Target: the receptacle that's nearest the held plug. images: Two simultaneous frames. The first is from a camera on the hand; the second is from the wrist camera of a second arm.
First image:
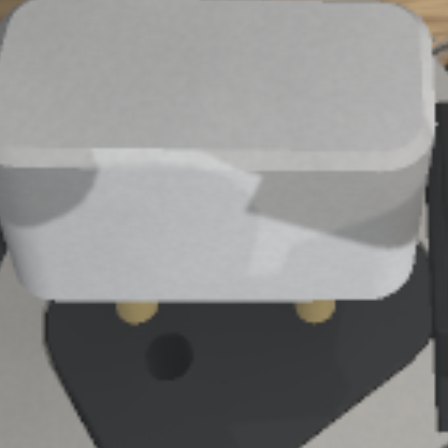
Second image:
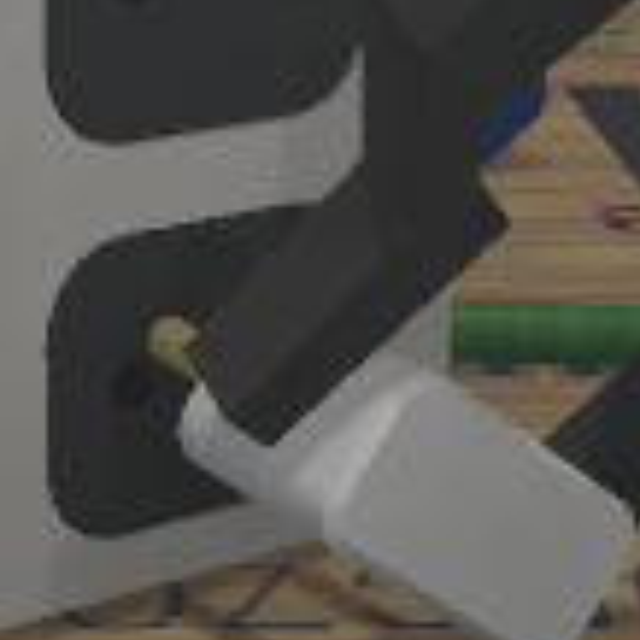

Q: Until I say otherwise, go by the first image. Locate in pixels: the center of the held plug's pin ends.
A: (227, 306)
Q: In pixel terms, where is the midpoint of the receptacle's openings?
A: (246, 303)
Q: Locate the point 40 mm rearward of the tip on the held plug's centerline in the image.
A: (214, 89)
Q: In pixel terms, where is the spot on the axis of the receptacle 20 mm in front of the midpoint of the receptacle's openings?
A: (236, 224)
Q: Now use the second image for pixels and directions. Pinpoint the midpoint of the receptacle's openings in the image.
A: (208, 370)
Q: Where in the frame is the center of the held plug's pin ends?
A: (225, 375)
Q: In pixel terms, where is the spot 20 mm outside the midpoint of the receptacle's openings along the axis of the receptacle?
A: (336, 425)
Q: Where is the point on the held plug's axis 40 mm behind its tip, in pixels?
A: (474, 519)
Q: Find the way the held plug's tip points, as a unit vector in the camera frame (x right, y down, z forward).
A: [-0.57, -0.34, 0.74]
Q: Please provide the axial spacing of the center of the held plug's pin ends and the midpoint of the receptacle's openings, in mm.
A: 1 mm
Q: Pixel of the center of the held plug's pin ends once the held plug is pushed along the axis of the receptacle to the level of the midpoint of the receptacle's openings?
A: (222, 374)
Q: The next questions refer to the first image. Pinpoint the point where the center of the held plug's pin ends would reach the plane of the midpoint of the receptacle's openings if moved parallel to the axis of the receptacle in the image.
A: (227, 307)
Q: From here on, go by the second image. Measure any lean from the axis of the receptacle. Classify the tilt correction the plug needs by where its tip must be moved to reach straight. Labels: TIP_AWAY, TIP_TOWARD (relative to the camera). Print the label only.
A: TIP_TOWARD
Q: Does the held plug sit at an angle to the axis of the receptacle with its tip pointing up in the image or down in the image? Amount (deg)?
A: up, 4°
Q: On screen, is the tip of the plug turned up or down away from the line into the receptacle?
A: up
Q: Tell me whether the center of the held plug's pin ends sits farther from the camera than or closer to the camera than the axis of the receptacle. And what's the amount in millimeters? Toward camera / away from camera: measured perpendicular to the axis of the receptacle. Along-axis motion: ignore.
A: farther, 2 mm
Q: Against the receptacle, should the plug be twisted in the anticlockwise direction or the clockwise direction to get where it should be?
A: anticlockwise
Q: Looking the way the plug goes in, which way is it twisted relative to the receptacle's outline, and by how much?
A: Clockwise, 36°
